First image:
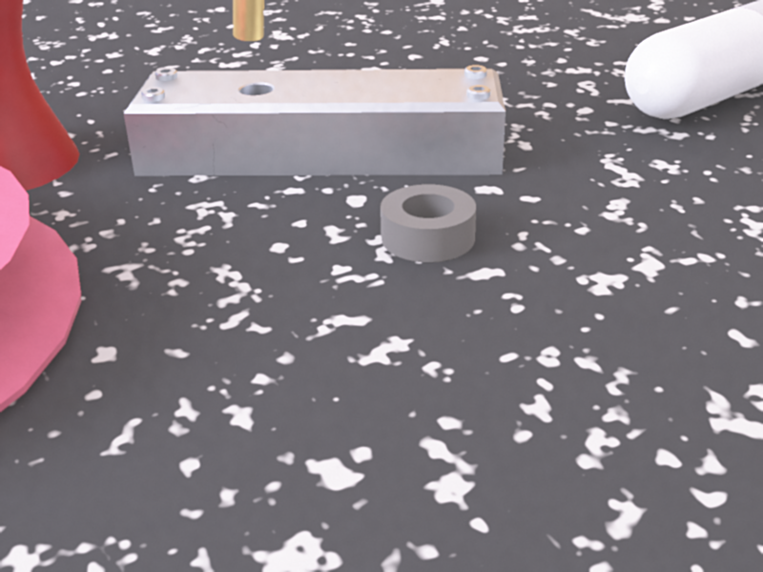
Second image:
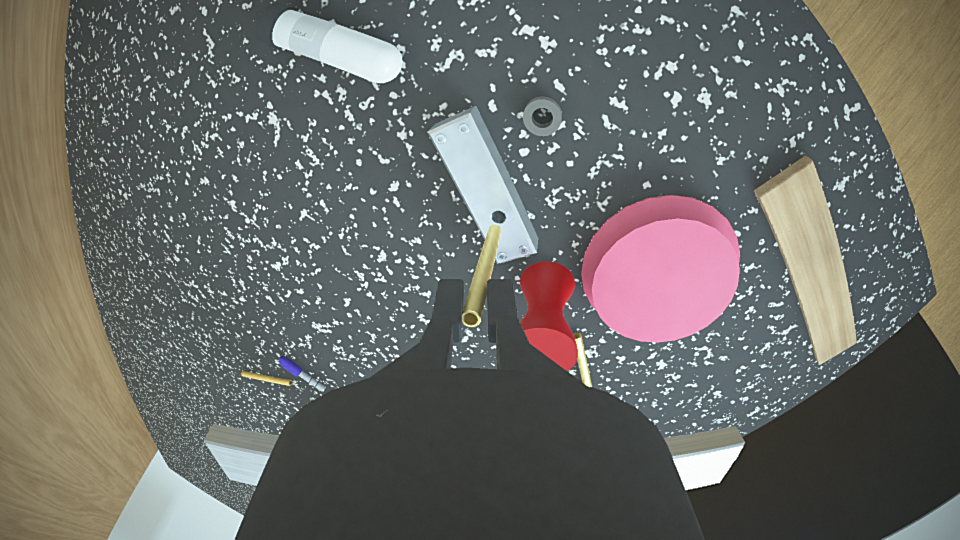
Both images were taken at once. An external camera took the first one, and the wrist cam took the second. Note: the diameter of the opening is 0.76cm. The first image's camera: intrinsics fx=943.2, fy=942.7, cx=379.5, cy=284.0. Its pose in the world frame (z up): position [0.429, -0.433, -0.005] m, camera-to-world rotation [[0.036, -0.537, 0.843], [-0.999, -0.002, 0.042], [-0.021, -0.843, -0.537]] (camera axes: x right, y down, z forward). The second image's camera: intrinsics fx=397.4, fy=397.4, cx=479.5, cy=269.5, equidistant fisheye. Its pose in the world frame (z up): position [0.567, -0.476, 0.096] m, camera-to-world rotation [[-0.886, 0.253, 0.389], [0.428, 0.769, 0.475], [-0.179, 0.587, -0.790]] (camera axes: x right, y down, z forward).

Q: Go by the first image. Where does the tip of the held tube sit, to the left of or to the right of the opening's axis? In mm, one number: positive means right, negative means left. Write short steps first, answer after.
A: Tip at (248, 34), opening at (256, 88)
Gap along the axis ≈ 12.3 mm
Pushed straight in, it lands at (253, 88)
Its miss has a component of 2.6 px left
Scale that way ≈ 4.48 px/mm
Offset = 2.6 / 4.48 = 0.6 mm
Answer: -0.6

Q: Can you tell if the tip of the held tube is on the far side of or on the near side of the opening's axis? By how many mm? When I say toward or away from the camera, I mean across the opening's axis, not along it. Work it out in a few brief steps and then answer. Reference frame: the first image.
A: The first image: tip at (248, 34), opening at (256, 88)
The second image: tip at (495, 230), opening at (498, 217)
Let g be the gap along the axis, d the offset away from the first image's camera, and s the offset to the right in the first image
s ≈ -0.6 mm
In the first image it looks 11.6 mm out along the axis: 0.94 g + 0.35 d = 11.6
In the second image it looks 0.2 mm across the axis (right is positive): -0.66 d - 0.75 s = 0.2
Solving: g = 12.2 mm, d = 0.4 mm
Answer: 0.4 mm to the far side

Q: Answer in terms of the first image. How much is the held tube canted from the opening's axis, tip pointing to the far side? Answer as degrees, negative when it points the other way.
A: 7

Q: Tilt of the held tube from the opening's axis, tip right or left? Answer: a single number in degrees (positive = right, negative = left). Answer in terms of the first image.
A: -6

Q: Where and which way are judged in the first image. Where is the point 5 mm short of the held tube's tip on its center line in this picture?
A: (248, 12)

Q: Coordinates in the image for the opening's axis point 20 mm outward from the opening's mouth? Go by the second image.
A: (492, 237)

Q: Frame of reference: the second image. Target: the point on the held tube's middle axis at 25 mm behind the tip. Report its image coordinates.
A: (489, 252)

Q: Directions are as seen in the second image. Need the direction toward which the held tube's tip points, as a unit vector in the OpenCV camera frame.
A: [0.14, -0.47, 0.87]

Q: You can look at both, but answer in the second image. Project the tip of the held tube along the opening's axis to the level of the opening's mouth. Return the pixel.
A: (498, 218)

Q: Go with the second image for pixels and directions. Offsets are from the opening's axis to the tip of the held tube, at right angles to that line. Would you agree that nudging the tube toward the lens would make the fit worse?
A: No

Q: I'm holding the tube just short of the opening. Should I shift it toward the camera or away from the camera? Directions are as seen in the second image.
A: I should shift it toward the camera.
